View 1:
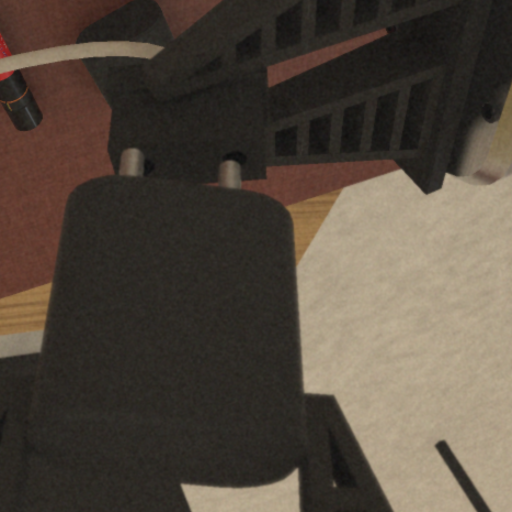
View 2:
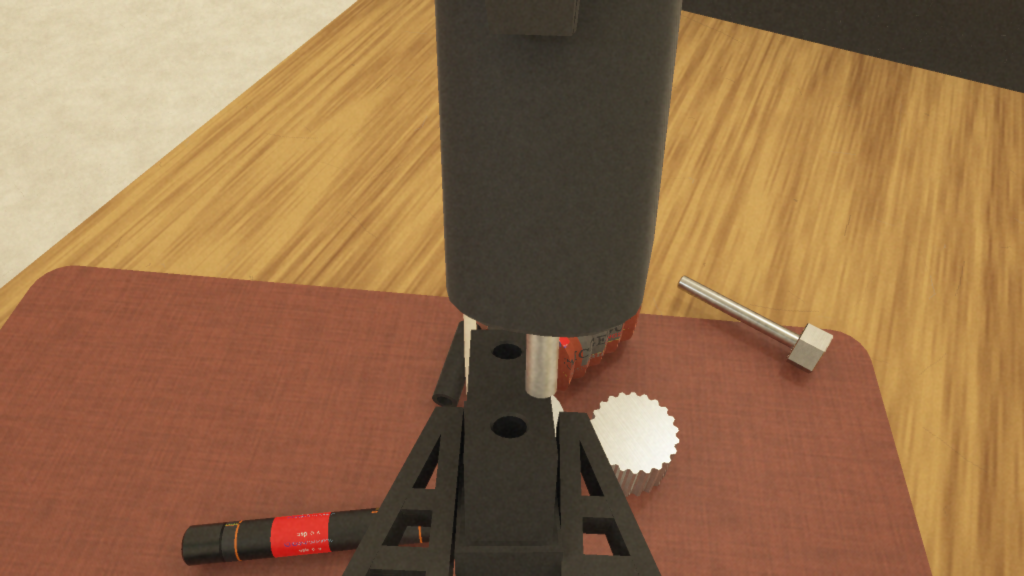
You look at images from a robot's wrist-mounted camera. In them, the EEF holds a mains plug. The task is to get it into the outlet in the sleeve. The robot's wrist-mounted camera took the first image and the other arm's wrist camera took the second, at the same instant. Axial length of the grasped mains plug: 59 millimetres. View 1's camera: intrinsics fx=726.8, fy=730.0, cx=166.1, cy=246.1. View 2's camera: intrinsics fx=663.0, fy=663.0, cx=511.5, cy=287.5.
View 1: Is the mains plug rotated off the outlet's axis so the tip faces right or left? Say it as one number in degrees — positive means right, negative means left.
1
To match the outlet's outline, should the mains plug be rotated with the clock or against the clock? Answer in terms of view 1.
against
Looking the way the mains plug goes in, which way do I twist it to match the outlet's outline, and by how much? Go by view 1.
Counterclockwise, 16°
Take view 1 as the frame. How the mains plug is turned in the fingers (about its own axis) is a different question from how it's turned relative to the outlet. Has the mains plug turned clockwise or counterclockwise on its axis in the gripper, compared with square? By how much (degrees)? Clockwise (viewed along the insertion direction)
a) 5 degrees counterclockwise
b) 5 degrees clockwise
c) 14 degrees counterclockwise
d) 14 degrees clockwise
b
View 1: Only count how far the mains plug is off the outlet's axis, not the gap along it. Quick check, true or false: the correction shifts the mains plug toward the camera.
False
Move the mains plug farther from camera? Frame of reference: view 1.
Yes
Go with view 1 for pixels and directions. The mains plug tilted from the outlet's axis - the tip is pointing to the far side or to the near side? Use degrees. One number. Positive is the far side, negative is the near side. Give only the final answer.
-1
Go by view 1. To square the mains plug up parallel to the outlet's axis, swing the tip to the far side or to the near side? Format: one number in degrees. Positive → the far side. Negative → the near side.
1
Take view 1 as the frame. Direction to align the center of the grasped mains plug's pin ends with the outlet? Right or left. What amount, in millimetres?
1.4 mm right
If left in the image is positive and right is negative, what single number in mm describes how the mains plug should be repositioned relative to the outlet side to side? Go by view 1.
-1.4 mm
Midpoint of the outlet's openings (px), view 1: (188, 164)
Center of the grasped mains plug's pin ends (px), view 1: (181, 160)
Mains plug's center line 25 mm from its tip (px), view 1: (175, 266)
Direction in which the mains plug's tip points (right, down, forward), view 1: [0.05, -0.81, 0.59]
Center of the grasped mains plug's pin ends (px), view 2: (554, 354)
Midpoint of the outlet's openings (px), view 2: (508, 384)
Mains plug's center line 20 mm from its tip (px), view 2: (560, 232)
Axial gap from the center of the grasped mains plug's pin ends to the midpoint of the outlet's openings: 5.2 mm
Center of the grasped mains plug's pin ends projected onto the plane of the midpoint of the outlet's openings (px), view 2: (552, 382)
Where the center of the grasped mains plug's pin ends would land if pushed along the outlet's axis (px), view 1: (182, 141)
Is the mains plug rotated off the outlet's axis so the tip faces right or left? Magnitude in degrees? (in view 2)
1 degree right
